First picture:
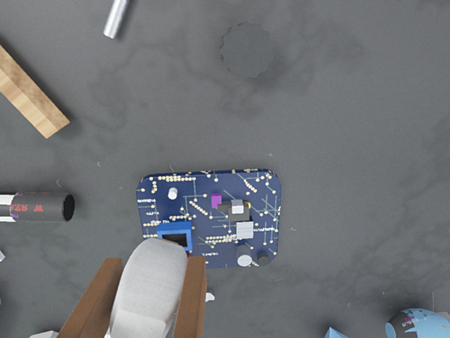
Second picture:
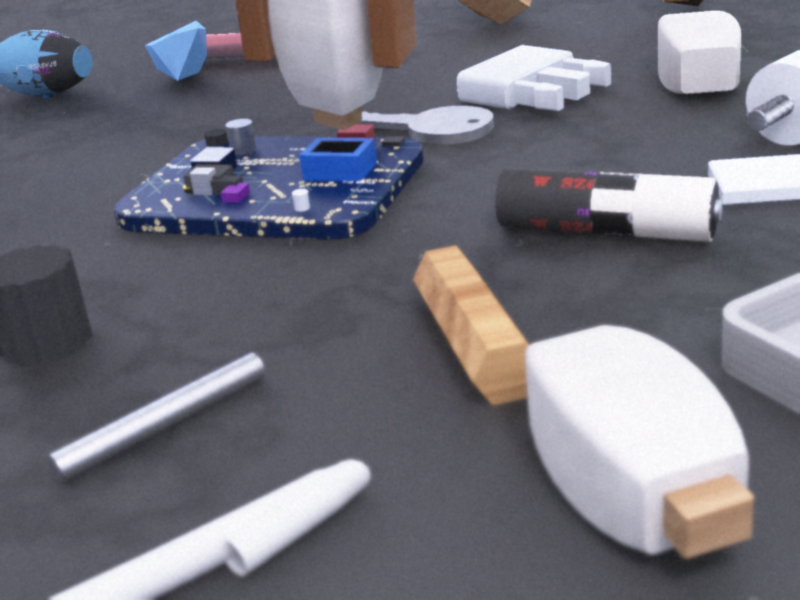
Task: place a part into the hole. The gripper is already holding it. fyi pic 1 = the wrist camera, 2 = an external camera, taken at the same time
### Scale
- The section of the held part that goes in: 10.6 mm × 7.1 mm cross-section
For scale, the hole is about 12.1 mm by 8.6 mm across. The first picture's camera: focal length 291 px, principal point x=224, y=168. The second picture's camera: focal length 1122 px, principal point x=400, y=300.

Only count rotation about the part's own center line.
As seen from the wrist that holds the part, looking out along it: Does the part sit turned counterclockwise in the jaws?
no

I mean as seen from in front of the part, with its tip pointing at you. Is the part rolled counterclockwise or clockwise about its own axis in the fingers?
counterclockwise

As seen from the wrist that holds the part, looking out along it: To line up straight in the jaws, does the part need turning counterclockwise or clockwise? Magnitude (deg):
counterclockwise, 21°

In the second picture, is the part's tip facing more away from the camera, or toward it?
away
